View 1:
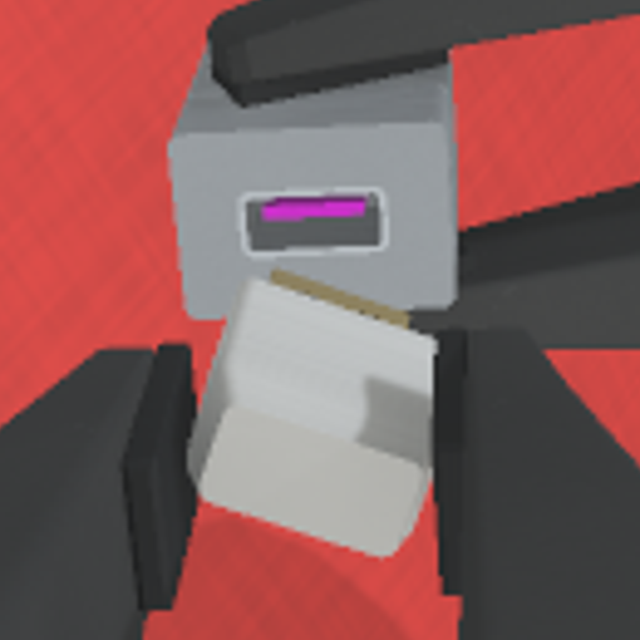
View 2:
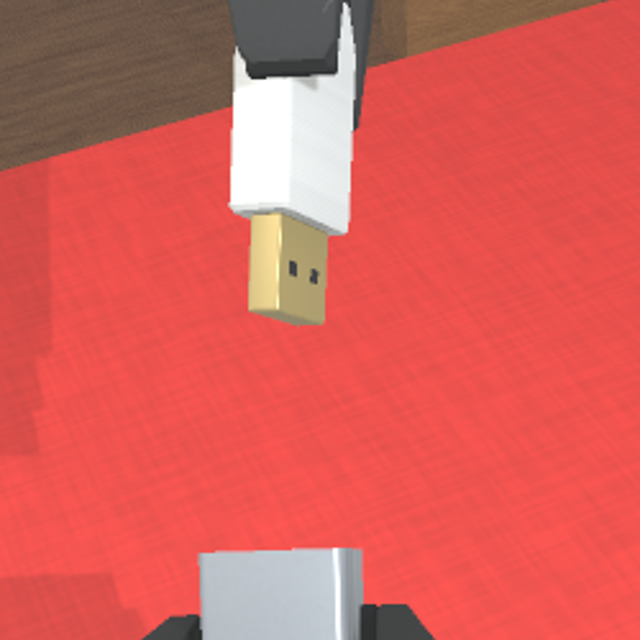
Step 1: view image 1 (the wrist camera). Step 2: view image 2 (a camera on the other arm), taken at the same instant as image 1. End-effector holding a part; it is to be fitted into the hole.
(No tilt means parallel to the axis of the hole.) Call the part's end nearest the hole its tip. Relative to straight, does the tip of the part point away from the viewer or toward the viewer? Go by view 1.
away
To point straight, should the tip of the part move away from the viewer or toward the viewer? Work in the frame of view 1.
toward
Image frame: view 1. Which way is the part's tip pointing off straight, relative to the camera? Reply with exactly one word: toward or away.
away
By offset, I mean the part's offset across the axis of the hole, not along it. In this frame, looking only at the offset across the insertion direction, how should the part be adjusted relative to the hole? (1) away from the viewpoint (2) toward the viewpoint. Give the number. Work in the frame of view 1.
1
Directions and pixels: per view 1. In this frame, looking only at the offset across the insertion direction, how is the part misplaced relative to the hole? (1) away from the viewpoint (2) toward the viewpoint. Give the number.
2
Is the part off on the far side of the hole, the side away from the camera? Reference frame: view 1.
No
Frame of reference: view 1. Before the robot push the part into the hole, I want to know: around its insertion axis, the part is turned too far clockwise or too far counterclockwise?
Too far clockwise
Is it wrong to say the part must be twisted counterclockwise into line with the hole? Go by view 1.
No
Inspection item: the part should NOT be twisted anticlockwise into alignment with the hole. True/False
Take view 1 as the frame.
False
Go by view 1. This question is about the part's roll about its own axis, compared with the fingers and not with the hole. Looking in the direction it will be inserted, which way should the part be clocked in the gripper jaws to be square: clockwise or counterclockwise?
Counterclockwise
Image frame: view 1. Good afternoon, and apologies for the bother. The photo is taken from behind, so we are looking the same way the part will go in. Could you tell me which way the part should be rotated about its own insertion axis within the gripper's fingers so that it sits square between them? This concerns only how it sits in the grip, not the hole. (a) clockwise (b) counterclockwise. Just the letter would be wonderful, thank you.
b
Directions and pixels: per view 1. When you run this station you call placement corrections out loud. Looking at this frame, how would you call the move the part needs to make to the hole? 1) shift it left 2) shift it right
1
